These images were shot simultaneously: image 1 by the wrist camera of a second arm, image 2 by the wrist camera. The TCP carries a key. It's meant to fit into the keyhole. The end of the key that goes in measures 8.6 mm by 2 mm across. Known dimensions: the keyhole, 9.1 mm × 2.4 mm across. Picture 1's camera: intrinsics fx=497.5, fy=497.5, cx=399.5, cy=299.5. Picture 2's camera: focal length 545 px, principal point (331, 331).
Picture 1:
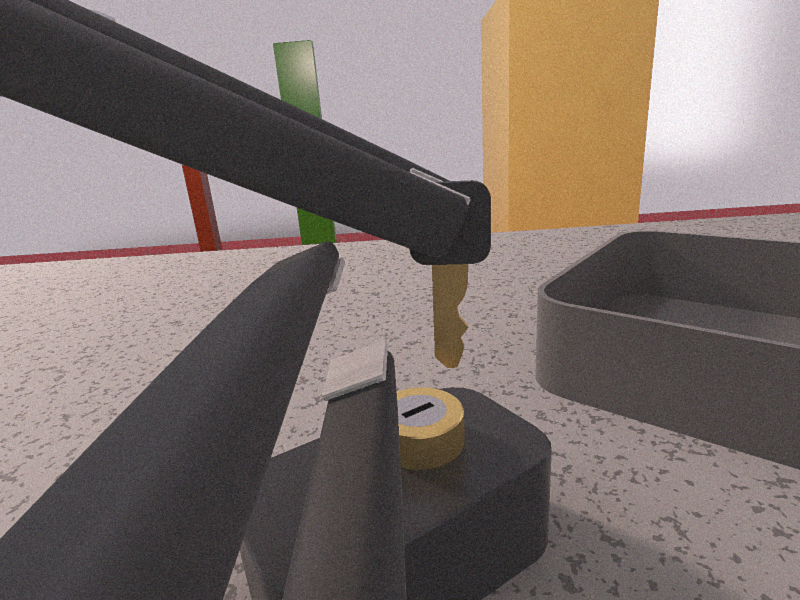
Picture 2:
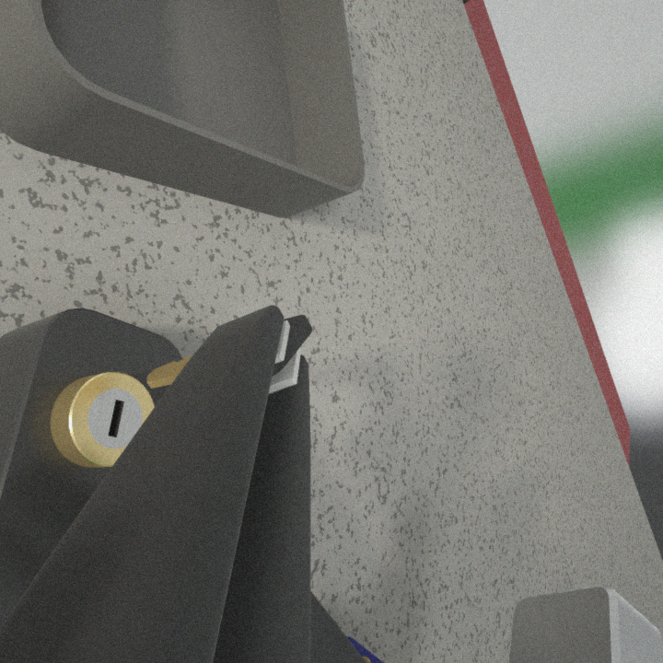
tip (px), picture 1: (452, 365)
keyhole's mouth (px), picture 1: (418, 410)
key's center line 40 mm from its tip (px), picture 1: (448, 209)
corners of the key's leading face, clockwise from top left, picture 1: (446, 364), (457, 364), (457, 367), (447, 367)
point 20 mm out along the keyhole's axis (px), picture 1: (413, 339)
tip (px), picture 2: (153, 375)
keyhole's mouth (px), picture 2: (116, 418)
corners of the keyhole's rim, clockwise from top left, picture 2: (115, 399), (124, 401), (116, 437), (107, 435)
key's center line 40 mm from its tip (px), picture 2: (271, 348)
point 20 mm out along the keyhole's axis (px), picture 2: (165, 412)
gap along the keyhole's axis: 9.8 mm
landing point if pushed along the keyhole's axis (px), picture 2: (130, 380)
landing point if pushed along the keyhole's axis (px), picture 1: (453, 399)
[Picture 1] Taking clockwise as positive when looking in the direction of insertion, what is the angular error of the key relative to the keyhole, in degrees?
37°
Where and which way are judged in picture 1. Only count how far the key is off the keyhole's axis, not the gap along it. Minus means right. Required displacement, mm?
9.3 mm
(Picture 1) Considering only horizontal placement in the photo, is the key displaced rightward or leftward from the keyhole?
It's displaced rightward.
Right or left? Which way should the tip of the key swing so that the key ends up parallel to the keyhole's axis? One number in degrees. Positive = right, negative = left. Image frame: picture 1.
1
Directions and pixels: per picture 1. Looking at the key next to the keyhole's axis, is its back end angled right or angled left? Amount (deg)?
right, 1°
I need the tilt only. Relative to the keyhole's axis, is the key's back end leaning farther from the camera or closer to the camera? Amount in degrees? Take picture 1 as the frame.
farther, 1°
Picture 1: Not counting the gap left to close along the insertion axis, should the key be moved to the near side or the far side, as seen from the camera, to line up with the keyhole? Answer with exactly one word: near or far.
near
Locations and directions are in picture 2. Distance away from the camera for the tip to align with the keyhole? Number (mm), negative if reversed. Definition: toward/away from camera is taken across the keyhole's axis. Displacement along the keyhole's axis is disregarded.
-5.2
